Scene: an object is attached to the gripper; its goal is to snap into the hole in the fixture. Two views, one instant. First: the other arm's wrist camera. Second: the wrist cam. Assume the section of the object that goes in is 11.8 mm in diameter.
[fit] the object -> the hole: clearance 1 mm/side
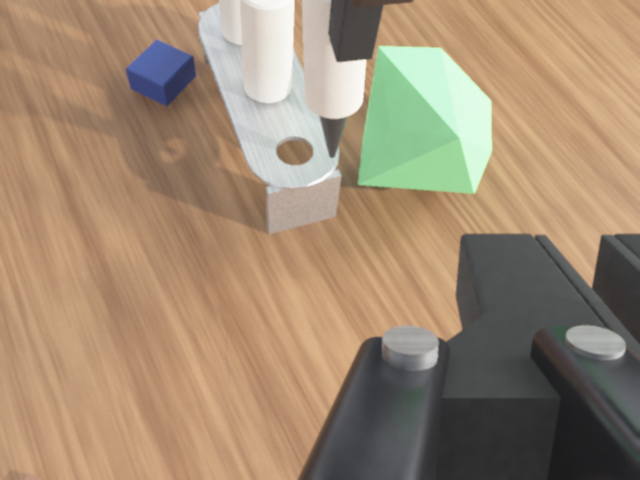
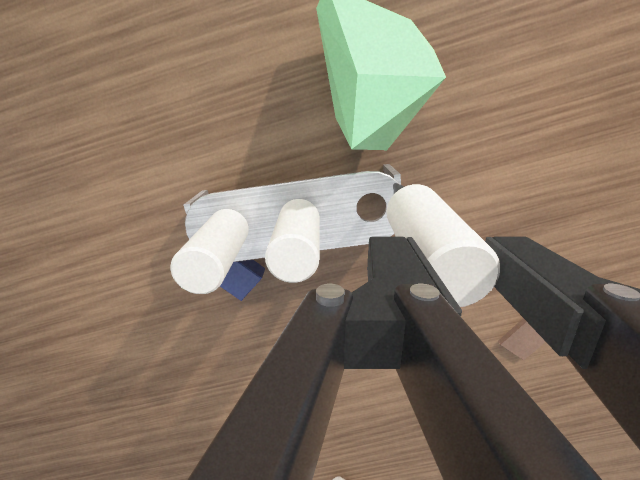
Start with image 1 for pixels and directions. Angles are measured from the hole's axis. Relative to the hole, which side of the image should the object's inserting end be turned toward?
Left

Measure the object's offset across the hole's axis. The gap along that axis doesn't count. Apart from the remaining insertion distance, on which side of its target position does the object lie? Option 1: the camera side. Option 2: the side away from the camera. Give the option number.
1

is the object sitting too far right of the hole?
yes

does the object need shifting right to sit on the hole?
no
